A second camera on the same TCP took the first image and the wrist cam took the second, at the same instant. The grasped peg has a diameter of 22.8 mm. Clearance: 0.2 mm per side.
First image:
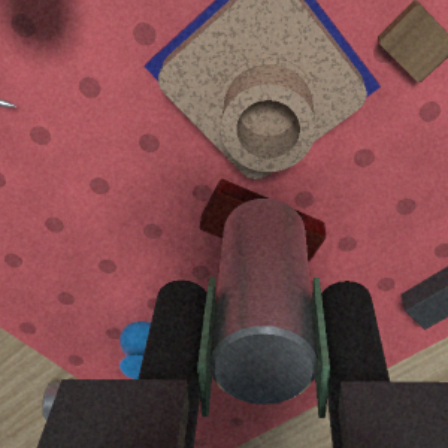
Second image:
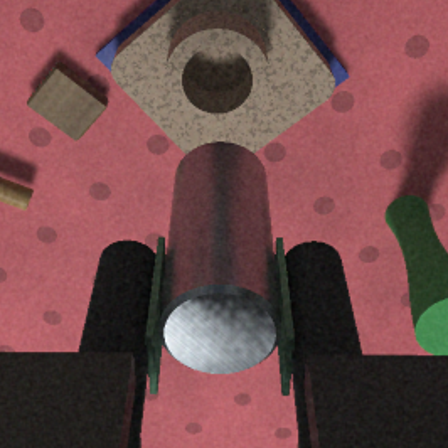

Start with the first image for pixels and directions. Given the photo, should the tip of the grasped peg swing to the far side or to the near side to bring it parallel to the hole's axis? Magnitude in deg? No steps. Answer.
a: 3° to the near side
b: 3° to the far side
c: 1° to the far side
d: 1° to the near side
a

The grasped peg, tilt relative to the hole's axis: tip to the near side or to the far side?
far side

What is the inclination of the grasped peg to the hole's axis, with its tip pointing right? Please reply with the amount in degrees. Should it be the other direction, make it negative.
0

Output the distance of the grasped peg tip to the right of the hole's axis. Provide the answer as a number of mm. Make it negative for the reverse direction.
-0.9

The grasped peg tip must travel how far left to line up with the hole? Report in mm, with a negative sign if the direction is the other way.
-0.9
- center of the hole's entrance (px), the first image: (268, 130)
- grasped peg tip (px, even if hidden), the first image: (264, 232)
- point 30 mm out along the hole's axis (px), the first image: (267, 171)
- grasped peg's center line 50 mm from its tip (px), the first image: (263, 357)
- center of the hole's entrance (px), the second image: (217, 81)
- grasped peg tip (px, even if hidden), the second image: (220, 179)
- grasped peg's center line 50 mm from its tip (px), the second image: (220, 320)
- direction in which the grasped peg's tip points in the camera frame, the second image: [0.02, -0.57, 0.82]
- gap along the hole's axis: 64.8 mm
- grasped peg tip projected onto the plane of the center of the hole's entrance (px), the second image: (220, 82)
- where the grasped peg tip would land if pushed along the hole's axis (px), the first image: (265, 129)
